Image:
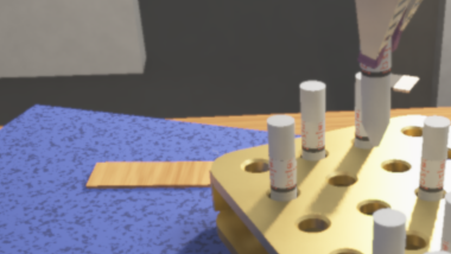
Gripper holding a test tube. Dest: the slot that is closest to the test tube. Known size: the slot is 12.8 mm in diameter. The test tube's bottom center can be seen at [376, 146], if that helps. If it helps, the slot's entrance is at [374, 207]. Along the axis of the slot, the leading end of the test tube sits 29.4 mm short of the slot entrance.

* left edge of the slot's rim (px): [359, 206]
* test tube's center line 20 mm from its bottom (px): [375, 98]
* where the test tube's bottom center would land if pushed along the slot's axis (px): [373, 209]
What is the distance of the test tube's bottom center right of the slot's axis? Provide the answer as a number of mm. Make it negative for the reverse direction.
0
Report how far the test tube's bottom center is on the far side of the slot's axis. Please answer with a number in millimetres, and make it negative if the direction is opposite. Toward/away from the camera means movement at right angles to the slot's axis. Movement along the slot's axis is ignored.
-2
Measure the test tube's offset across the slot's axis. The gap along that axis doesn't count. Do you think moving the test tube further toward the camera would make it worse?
Yes
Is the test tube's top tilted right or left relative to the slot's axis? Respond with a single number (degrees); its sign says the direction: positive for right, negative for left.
-2
